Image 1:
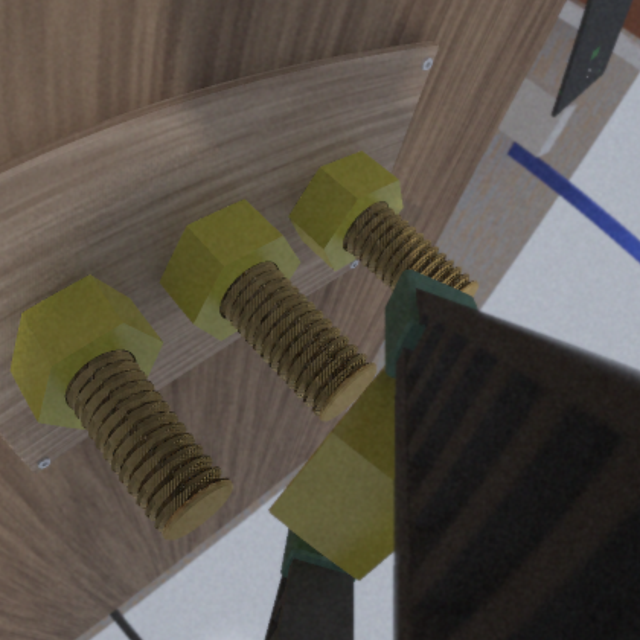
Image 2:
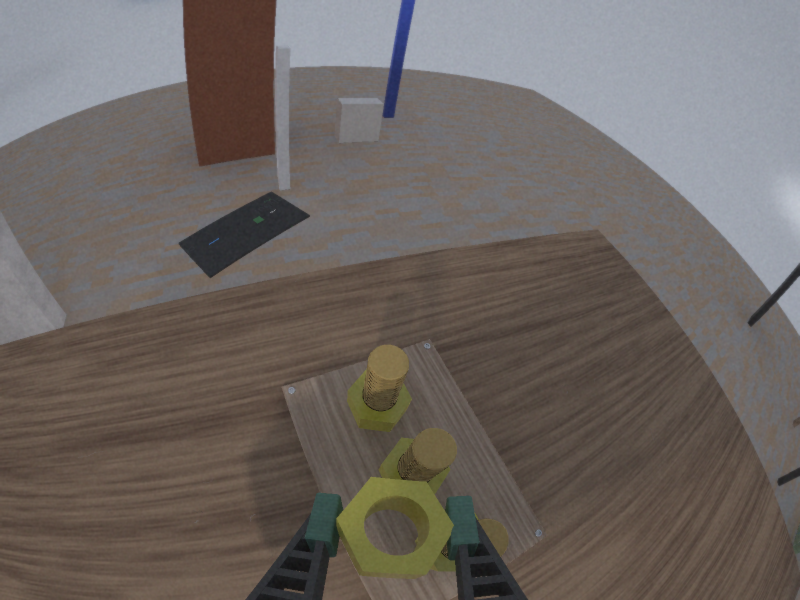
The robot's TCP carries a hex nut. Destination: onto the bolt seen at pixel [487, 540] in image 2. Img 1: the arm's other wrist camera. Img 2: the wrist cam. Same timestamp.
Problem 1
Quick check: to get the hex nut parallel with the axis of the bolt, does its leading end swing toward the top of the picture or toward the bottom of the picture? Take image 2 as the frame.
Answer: up
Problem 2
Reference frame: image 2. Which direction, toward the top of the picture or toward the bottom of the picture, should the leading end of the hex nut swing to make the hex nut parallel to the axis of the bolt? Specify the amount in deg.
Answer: 11.5° up
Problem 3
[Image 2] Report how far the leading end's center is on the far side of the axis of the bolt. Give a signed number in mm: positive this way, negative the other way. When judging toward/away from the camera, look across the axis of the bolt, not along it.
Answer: -41.0
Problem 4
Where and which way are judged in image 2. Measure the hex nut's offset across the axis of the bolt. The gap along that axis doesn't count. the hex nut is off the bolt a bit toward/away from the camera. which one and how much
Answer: toward, 41.0 mm
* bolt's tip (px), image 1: (200, 513)
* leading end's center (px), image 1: (338, 424)
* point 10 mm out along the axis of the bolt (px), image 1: (231, 549)
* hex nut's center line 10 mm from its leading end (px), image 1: (387, 462)
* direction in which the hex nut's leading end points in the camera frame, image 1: [-0.78, -0.62, 0.05]
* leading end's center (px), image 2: (389, 535)
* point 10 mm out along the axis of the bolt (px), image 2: (498, 540)
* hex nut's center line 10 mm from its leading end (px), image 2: (393, 529)
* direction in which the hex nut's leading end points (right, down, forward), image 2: [-0.17, 0.78, 0.61]
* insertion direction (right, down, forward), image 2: [-0.16, 0.64, 0.75]
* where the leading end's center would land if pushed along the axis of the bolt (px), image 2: (385, 535)
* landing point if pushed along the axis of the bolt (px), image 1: (294, 378)
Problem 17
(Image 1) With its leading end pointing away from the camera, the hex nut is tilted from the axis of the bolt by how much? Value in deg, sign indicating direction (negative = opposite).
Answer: -8.0
